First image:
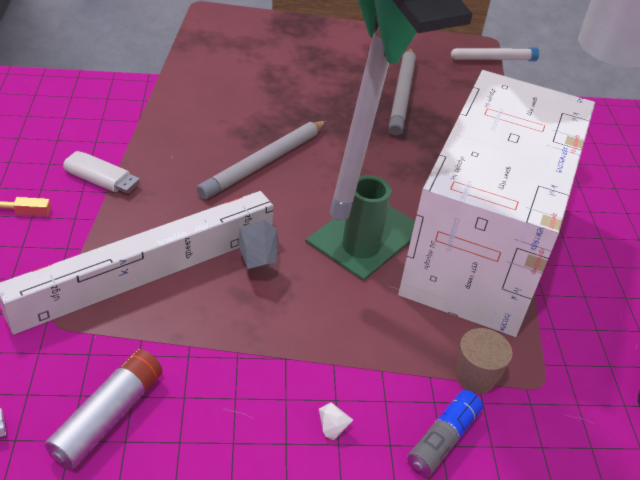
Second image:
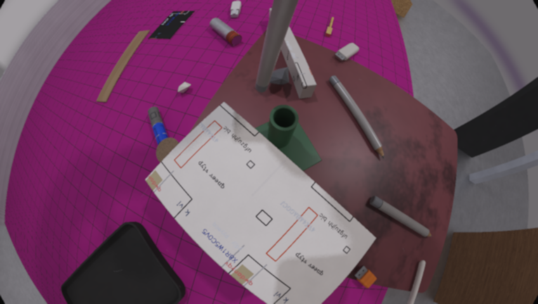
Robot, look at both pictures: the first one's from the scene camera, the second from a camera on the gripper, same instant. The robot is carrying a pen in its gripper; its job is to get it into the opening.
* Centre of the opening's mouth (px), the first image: (370, 188)
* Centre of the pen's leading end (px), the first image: (338, 215)
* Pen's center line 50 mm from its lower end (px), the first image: (359, 136)
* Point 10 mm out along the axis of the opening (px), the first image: (373, 175)
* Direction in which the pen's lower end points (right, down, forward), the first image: [-0.19, 0.80, 0.56]
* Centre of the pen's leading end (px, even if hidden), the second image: (261, 87)
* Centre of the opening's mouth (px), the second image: (284, 117)
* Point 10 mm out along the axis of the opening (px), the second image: (285, 111)
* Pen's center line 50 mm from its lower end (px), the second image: (270, 53)
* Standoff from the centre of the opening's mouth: 2.2 mm
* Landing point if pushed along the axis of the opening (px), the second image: (261, 88)
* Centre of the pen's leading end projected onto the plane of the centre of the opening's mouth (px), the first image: (338, 218)

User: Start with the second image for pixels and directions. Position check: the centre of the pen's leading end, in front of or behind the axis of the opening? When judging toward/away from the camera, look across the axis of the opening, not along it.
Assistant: Behind

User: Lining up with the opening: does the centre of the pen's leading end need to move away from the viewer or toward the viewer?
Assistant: Toward

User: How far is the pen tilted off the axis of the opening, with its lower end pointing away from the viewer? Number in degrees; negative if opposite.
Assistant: 9

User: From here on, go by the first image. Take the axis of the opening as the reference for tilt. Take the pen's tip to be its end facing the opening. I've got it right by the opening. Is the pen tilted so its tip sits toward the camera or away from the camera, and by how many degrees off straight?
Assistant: Tip toward the camera, 10°
